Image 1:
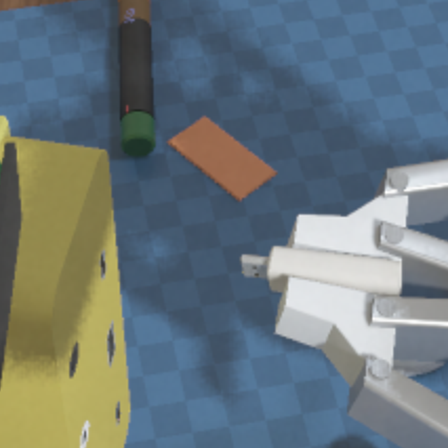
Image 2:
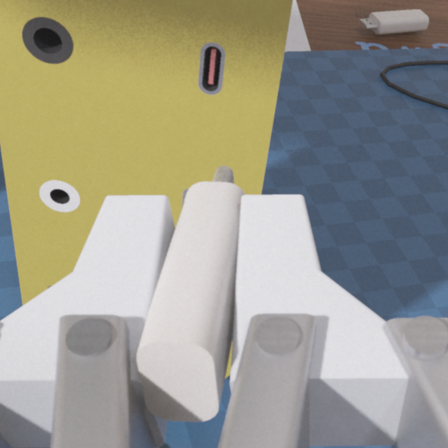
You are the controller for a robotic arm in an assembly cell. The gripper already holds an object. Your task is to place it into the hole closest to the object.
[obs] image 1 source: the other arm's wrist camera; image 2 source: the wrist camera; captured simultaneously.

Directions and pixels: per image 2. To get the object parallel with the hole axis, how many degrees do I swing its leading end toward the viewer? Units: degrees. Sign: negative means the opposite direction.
5
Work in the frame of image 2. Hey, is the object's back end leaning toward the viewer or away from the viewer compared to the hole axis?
toward
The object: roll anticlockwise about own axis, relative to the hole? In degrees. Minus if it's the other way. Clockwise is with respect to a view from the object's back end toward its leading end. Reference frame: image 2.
10
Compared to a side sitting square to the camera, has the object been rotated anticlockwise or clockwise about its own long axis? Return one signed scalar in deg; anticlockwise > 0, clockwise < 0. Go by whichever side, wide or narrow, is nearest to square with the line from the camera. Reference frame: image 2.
16
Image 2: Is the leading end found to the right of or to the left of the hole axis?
right
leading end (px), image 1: (243, 265)
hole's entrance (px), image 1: (103, 265)
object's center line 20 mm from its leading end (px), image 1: (326, 274)
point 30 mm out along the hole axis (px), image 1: (226, 284)
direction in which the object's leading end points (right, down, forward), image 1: [-0.96, -0.10, 0.25]
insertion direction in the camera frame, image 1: [-0.98, -0.14, 0.15]
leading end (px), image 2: (226, 190)
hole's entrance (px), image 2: (211, 69)
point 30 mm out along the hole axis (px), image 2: (185, 174)
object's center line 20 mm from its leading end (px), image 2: (204, 279)
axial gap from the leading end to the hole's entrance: 33 mm
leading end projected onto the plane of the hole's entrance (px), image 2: (247, 72)
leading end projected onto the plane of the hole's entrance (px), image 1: (108, 244)
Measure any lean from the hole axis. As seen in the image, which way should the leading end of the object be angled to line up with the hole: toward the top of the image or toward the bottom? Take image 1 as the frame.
top
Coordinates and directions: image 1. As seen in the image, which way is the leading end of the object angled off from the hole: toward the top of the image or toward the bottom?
bottom
